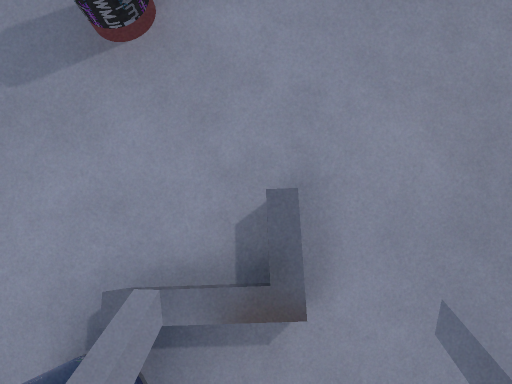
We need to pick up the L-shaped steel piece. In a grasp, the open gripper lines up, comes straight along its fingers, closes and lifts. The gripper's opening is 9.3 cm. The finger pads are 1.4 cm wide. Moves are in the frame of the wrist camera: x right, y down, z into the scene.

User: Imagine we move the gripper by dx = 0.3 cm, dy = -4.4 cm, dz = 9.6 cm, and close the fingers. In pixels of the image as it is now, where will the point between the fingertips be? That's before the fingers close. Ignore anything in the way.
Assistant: [282, 187]

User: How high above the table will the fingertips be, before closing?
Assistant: 2.0 cm

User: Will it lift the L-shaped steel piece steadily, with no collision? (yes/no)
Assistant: no
